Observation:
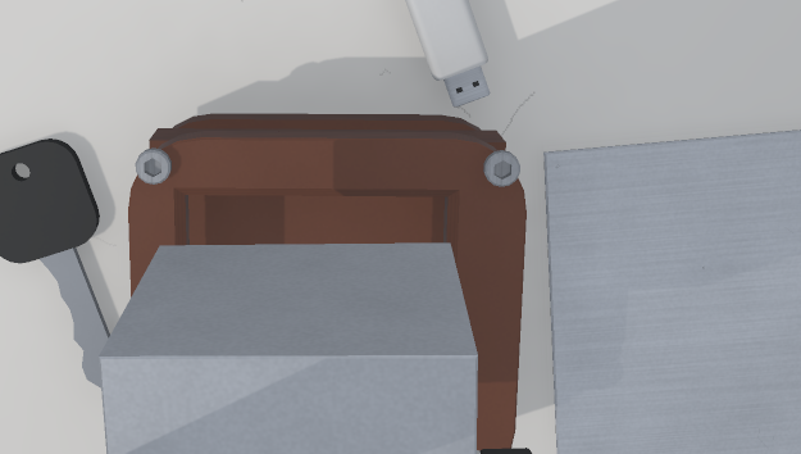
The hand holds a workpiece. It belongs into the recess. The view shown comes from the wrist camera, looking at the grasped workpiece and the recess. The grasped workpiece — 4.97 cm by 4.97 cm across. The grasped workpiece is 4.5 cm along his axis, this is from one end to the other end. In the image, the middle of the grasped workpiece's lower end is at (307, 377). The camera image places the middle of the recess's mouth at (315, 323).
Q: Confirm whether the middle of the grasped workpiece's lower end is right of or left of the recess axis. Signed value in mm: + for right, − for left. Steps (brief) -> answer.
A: Leading end at (307, 377), recess at (315, 323)
Gap along the axis ≈ 26.5 mm
Pushed straight in, it lands at (309, 321)
Its miss has a component of 6.4 px left
Scale that way ≈ 4.98 px/mm
Offset = 6.4 / 4.98 = 1.3 mm
So: -1.3
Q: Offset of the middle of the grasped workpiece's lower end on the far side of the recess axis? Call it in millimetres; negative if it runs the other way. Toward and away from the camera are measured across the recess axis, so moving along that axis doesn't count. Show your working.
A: Leading end at (307, 377), recess at (315, 323)
Gap along the axis ≈ 26.5 mm
Pushed straight in, it lands at (309, 321)
Its miss has a component of 1.9 px closer to the camera
Scale that way ≈ 4.68 px/mm
Offset = 1.9 / 4.68 = 0.4 mm
So: -0.4
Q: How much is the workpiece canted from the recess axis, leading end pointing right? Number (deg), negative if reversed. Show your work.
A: Leading end at (307, 377)
20 mm back along its center line: (301, 433)
If it were straight, that would be at (306, 430)
The difference has a component of 4.9 px left
At about 6.3 px/mm, that's 4.9 / 6.3 = 0.8 mm
Its rear end leans asin(0.8 / 20) = 2° that way, so its leading end points right
So: +2
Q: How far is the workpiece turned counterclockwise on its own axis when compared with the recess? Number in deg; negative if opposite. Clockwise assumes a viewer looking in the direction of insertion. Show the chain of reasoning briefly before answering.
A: Across its leading end, its midline runs from (168, 377) to (449, 376)
Matched to the recess, that would run from (168, 373) to (449, 380)
So it's rolled about 2° counterclockwise
So: +2
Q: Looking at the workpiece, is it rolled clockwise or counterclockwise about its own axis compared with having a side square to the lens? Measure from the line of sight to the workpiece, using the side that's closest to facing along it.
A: counterclockwise
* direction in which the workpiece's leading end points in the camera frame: [0.05, -0.25, 0.97]
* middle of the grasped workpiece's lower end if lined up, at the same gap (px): (315, 379)
